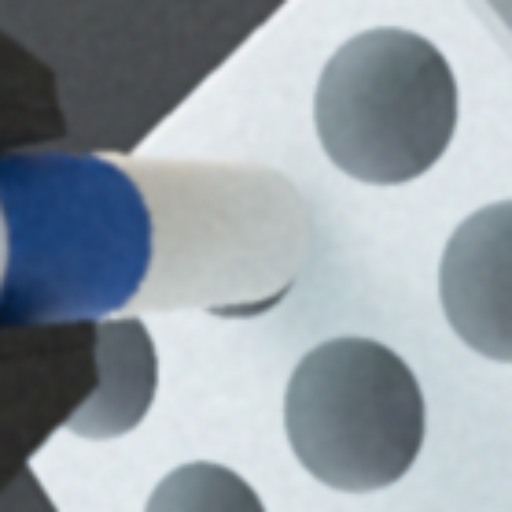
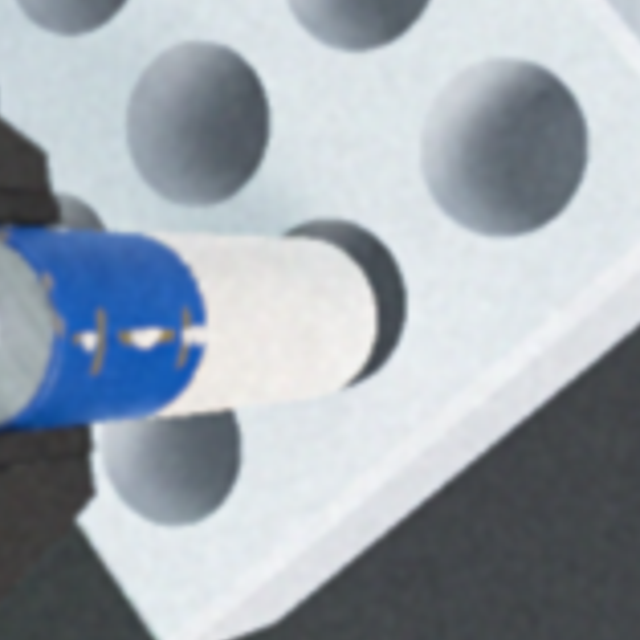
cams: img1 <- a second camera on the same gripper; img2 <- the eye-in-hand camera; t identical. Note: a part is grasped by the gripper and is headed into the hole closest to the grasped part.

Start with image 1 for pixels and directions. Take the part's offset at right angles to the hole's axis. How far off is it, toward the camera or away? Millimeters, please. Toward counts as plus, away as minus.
+2.0 mm
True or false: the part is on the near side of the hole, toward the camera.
True
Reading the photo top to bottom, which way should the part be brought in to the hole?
Toward the bottom
